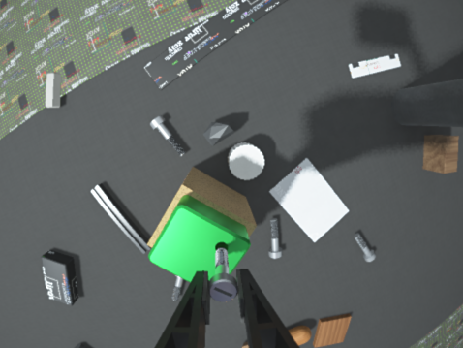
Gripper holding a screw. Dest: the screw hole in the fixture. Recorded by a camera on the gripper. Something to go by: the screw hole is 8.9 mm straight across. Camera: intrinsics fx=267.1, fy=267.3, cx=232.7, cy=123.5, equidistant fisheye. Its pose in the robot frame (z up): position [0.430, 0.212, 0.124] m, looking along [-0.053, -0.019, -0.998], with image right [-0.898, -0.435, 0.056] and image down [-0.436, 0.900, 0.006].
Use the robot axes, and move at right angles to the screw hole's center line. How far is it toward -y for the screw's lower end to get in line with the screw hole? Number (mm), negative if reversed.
2.8

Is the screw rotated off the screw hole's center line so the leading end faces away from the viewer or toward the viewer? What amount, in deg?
0°

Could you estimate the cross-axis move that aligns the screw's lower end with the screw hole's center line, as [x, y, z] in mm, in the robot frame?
[1.3, -2.8, 0.0]

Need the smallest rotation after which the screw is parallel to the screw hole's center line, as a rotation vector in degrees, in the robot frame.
[0, 0, 0]

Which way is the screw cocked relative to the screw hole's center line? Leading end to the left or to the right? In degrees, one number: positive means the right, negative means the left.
0

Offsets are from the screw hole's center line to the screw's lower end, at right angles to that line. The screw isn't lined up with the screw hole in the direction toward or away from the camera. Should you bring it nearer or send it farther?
Nearer

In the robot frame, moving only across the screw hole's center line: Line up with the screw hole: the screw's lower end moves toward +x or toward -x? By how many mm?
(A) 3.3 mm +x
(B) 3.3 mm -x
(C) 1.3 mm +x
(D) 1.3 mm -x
C

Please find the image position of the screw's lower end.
(221, 252)

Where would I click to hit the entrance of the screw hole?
(221, 247)

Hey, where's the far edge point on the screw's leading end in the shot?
(221, 257)

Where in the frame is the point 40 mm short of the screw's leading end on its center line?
(223, 286)

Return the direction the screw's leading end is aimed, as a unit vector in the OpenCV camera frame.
[-0.06, -0.01, 1.00]

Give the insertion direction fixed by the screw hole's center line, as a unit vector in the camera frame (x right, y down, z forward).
[-0.06, -0.01, 1.00]

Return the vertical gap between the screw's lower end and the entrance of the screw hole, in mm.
1.8 mm

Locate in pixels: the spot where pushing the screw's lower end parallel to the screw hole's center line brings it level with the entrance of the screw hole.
(221, 251)

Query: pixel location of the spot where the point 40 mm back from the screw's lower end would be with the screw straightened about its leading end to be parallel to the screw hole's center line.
(222, 286)
